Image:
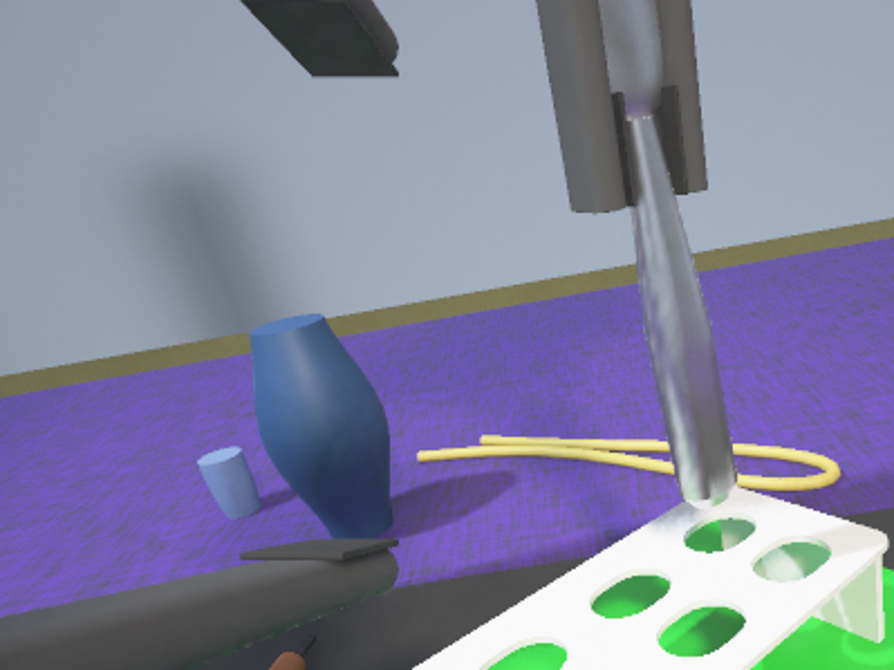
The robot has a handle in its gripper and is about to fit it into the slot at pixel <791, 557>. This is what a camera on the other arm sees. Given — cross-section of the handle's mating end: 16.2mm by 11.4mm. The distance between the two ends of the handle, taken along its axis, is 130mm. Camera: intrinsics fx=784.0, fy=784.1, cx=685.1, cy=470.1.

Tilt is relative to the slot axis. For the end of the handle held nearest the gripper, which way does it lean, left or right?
left
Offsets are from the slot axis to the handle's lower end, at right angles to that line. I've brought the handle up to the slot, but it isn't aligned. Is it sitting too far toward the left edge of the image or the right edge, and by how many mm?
The left edge, 18.7 mm
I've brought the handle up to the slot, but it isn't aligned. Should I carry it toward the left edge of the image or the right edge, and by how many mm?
The right edge, 18.7 mm
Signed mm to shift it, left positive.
-18.7 mm
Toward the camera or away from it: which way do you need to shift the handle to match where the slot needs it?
Away
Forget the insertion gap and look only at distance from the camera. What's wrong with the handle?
Too close to the camera.
